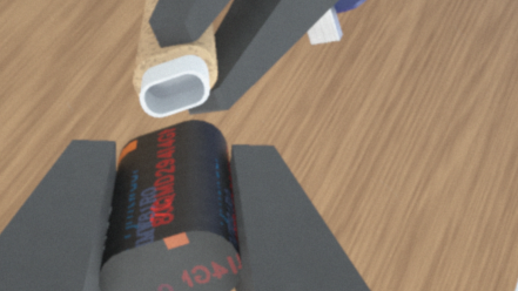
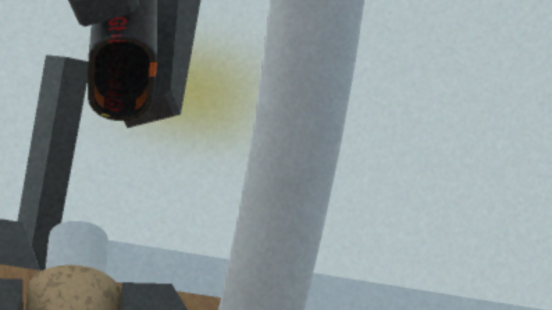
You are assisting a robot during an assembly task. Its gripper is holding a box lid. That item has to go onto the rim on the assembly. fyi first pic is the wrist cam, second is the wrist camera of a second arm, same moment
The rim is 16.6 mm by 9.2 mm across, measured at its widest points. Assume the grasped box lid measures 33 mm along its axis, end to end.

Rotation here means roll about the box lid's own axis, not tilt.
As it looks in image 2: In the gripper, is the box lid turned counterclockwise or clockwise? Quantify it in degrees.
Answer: 22 degrees clockwise
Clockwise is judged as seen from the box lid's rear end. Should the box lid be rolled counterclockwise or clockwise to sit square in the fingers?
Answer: Clockwise
